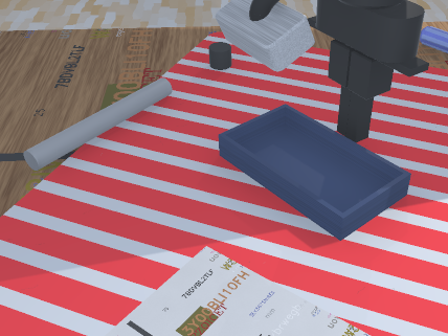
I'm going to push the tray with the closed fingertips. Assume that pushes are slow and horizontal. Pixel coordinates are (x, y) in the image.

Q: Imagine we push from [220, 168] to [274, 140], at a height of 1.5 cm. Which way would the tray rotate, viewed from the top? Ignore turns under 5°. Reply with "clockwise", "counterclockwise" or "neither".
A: clockwise

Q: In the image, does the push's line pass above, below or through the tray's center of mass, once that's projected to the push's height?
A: Above it

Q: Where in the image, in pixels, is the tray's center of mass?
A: [309, 167]

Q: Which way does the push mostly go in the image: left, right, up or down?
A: right
